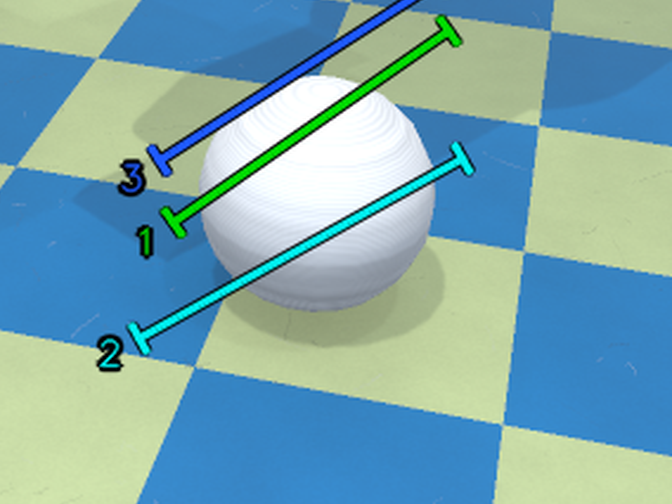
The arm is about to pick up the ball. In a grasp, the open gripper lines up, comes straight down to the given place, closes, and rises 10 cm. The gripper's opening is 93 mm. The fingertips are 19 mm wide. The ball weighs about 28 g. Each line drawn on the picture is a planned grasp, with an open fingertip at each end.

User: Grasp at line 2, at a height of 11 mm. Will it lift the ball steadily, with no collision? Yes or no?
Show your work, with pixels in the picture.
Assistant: Open fingertips: (139, 338) and (462, 158)
Way in: clear.
The fingers overlap it by 33 mm from their tips.
Width at the pads: 43 mm
Once gripped, the pads press on it head-on.
Weight: about 28 g
Center of mass: (316, 193), 1 mm horizontally from the middle of where it's gripped
The pads can hold that.
Answer: Yes
